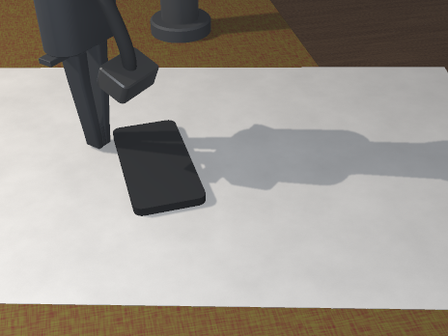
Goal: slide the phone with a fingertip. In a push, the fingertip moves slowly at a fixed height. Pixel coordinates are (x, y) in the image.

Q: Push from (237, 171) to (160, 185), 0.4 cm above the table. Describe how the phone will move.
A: It slides, and turns clockwise by about 30° (seen from above).
